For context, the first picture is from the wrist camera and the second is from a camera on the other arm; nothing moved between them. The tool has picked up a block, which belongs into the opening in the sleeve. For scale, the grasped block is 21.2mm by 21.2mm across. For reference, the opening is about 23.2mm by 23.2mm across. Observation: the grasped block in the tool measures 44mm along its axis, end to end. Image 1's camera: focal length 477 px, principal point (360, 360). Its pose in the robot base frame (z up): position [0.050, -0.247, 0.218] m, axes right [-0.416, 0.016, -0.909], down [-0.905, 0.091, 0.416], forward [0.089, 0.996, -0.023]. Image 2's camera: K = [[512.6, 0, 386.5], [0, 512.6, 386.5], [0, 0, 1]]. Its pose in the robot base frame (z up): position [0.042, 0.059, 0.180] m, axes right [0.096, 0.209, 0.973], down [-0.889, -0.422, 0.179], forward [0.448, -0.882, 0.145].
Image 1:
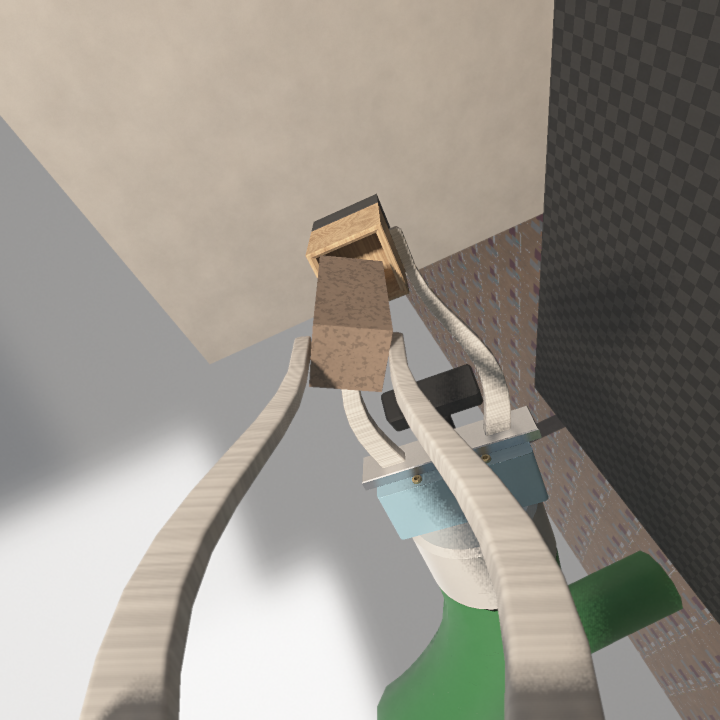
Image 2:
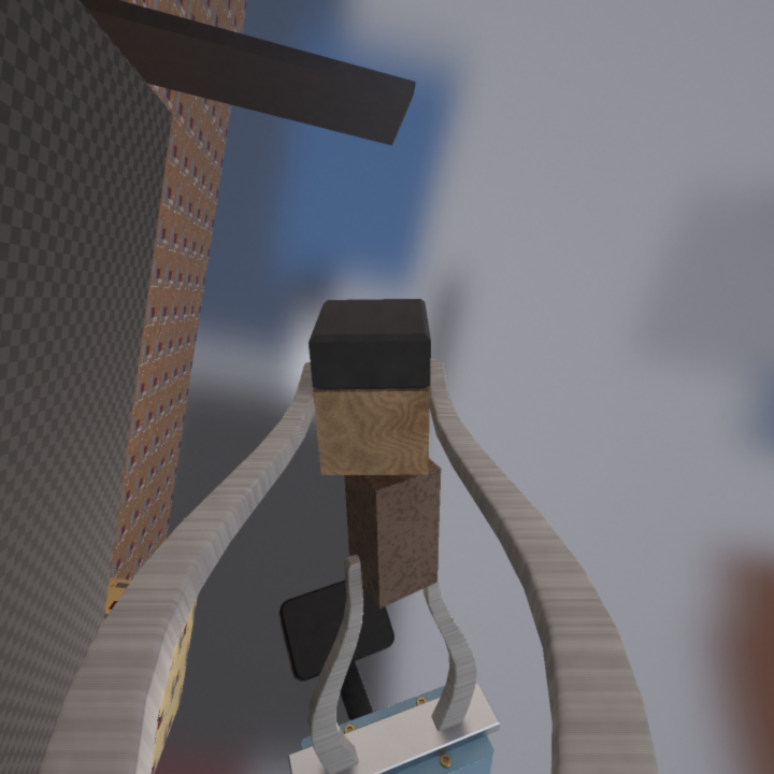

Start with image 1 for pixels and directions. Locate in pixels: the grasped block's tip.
(348, 286)
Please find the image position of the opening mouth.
(358, 275)
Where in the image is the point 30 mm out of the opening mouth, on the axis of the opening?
(359, 315)
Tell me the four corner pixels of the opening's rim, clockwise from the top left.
(315, 259), (376, 233), (400, 290), (343, 313)
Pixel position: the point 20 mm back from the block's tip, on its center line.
(348, 315)
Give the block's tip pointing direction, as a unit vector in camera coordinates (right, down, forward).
[-0.03, -0.59, 0.81]
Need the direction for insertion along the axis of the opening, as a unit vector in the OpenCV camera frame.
[0.00, -0.55, 0.83]
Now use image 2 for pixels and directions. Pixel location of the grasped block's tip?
(390, 460)
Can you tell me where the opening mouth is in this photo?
(376, 445)
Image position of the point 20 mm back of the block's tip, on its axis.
(391, 515)
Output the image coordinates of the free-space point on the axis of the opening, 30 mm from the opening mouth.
(379, 524)
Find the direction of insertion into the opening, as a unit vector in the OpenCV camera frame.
[-0.02, -0.89, -0.47]
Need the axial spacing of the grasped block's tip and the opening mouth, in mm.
5.4
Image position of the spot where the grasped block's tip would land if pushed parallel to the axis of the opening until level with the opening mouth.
(390, 445)
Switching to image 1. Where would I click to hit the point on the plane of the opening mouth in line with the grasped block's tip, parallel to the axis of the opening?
(348, 279)
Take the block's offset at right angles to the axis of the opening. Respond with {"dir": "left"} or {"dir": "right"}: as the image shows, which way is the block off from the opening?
{"dir": "left"}
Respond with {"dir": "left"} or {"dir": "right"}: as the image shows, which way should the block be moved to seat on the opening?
{"dir": "right"}
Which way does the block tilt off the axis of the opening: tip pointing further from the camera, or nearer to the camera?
nearer
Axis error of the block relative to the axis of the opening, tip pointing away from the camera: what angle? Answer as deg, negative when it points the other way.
-2.3
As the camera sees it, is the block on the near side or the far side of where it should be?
the far side
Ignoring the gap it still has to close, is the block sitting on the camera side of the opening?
No
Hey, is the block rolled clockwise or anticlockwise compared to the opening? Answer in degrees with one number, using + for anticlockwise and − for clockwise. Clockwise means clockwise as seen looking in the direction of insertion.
-30.2
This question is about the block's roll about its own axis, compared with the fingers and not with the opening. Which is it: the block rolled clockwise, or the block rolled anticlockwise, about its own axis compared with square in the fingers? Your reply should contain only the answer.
clockwise
